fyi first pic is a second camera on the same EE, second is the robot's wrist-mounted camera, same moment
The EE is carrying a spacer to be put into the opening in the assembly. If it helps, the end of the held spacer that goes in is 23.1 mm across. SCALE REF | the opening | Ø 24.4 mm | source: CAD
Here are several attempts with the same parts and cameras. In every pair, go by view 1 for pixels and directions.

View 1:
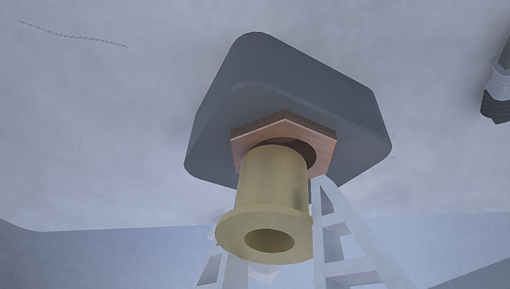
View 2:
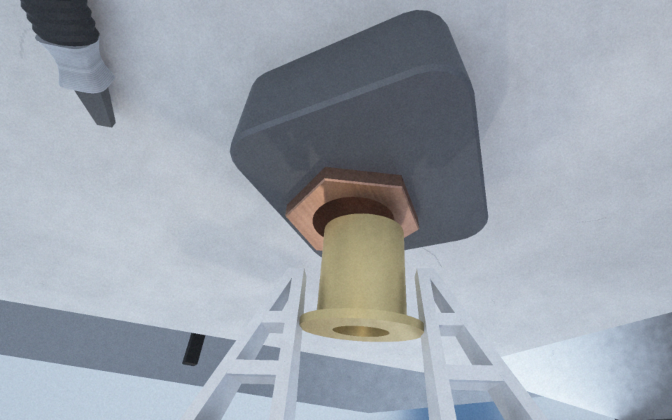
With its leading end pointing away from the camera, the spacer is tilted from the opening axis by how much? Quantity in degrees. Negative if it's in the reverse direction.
+8

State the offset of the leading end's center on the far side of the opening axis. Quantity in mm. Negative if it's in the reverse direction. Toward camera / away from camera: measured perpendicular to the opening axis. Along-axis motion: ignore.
+1

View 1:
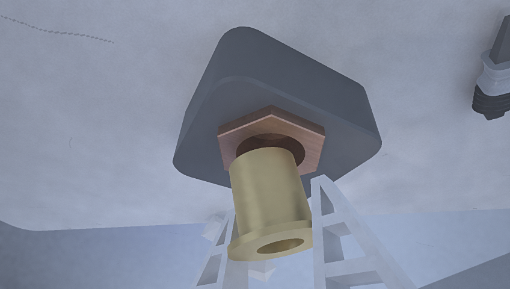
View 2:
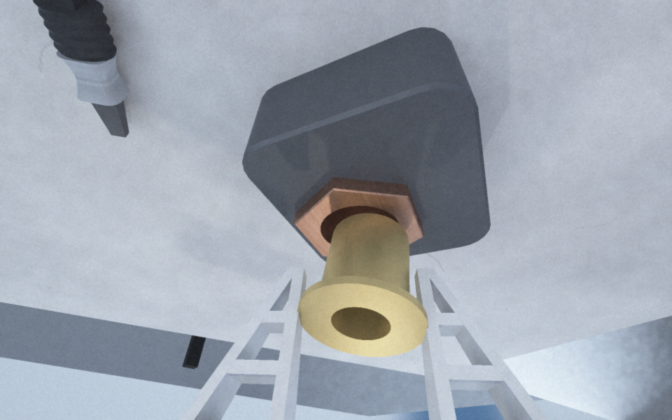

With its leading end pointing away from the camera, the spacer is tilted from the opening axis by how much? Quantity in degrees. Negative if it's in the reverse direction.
-4

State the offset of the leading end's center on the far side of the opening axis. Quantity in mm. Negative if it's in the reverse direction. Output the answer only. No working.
+1

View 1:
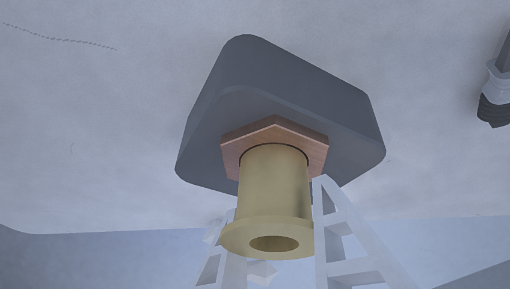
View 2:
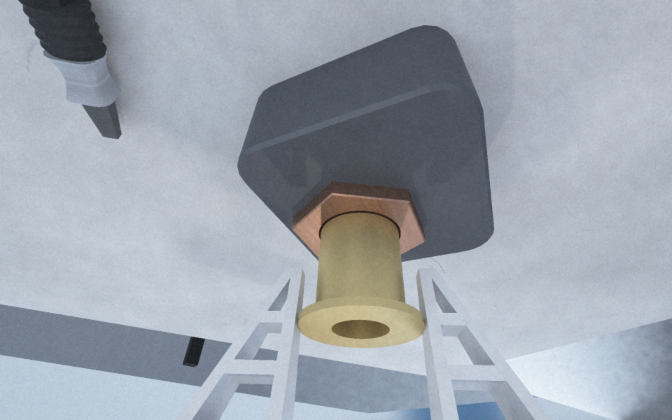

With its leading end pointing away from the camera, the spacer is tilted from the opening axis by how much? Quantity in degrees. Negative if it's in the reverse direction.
0

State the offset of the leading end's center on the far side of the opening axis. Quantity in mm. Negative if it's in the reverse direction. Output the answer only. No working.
0

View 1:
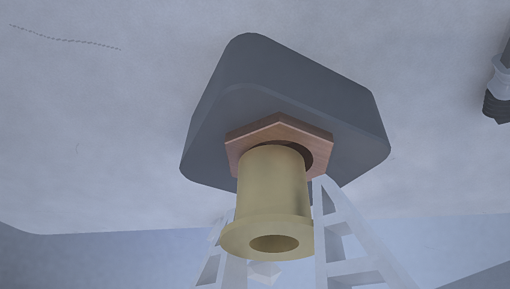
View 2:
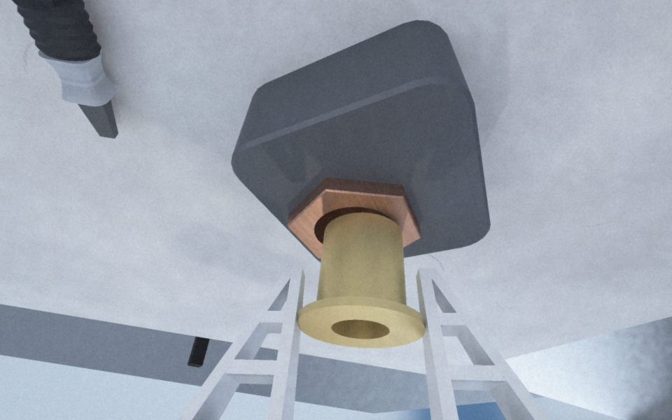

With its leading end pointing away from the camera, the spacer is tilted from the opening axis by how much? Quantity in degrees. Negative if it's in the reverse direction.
+1

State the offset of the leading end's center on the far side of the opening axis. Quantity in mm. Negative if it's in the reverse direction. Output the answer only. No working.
+1

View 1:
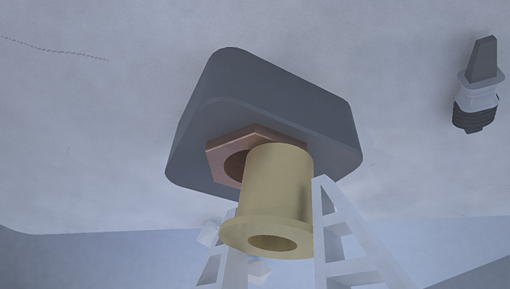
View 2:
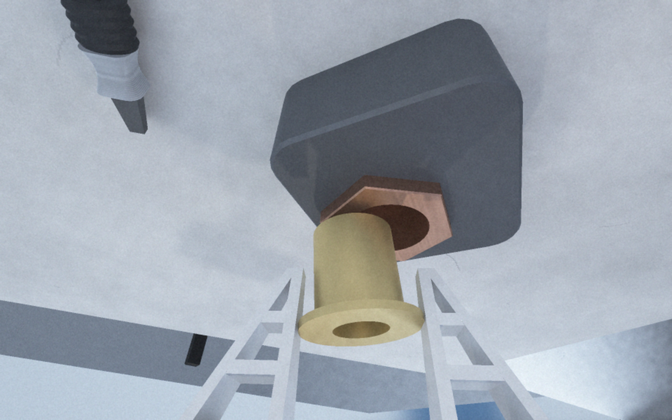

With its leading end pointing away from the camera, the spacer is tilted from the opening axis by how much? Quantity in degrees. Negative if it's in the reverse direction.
-1

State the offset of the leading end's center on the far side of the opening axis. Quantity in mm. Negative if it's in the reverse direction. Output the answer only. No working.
-7
